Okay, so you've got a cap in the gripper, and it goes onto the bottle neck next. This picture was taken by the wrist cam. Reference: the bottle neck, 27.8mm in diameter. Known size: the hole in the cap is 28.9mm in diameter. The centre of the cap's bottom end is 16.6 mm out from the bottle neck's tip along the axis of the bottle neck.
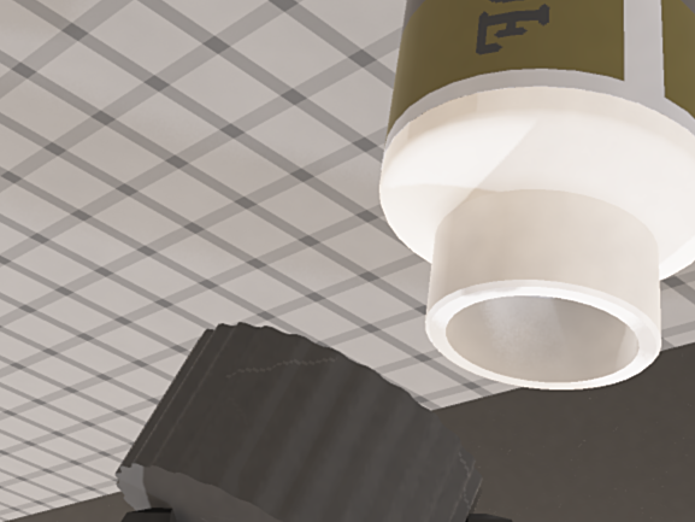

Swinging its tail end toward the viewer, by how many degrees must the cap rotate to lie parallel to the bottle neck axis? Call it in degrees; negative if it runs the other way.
-2
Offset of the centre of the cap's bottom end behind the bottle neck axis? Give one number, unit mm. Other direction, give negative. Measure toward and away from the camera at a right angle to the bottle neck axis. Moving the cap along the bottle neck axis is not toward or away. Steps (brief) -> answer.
Leading end at x=334, y=420, bottle neck at x=540, y=341
Gap along the axis ≈ 16.6 mm
Pushed straight on, it lands at x=356, y=281
Its miss has a component of 37.9 px toward the viewer
Scale that way ≈ 3.95 px/mm
Offset = 37.9 / 3.95 = 9.6 mm
=> -9.6
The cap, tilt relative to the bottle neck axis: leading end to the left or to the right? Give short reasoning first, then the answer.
Leading end at x=334, y=420
10 mm back along its center line: x=290, y=505
If it were straight, that would be at x=319, y=515
The difference has a component of 30.3 px to the left
At about 9.85 px/mm, that's 30.3 / 9.85 = 3.1 mm
Its tail end leans asin(3.1 / 10) = 18° that way, so its leading end points to the right
=> right
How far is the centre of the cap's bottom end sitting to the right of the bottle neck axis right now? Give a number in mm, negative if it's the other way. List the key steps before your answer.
Leading end at x=334, y=420, bottle neck at x=540, y=341
Gap along the axis ≈ 16.6 mm
Pushed straight on, it lands at x=356, y=281
Its miss has a component of 189.7 px to the left
Scale that way ≈ 8.58 px/mm
Offset = 189.7 / 8.58 = 22.1 mm
=> -22.1
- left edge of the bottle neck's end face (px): x=429, y=328
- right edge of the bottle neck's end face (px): x=654, y=355
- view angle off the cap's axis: 70°
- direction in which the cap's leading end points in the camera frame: [0.45, -0.69, 0.57]
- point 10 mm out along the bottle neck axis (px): x=537, y=422
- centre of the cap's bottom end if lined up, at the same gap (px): x=535, y=480
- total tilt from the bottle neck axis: 18°
